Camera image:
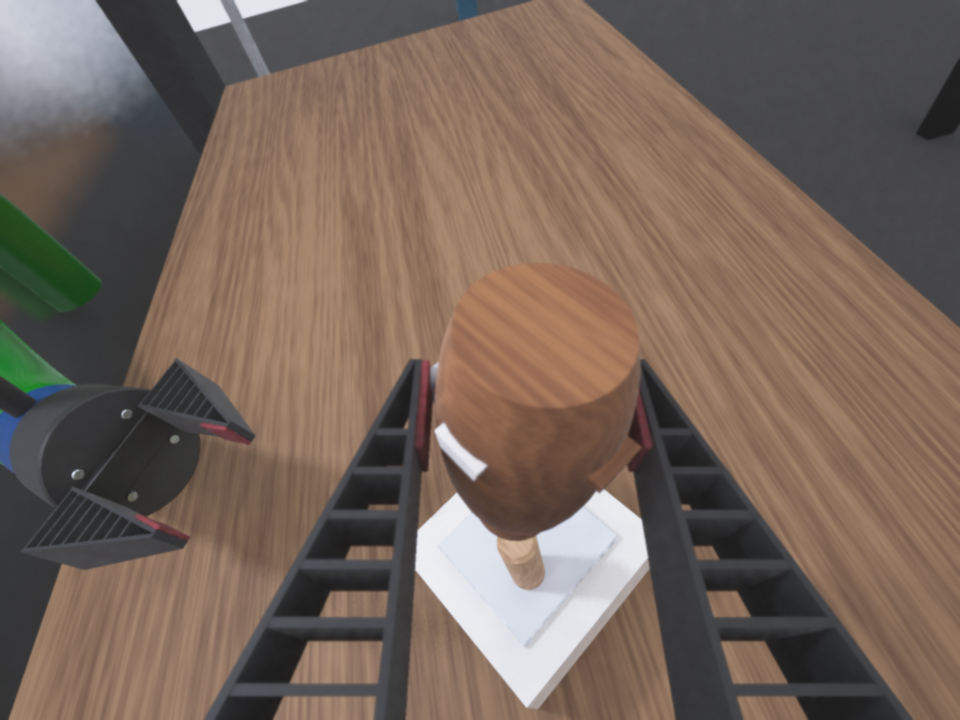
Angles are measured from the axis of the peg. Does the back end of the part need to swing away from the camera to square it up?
Yes
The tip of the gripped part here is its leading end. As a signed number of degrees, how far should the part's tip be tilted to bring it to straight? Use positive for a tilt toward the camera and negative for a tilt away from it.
+4°
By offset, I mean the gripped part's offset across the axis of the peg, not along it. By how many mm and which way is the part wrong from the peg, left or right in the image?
4.4 mm right
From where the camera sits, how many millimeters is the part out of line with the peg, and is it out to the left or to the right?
4.4 mm, to the right
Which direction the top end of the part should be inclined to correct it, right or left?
It should be inclined to the left.
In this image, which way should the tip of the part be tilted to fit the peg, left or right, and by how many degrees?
Right, 9 degrees
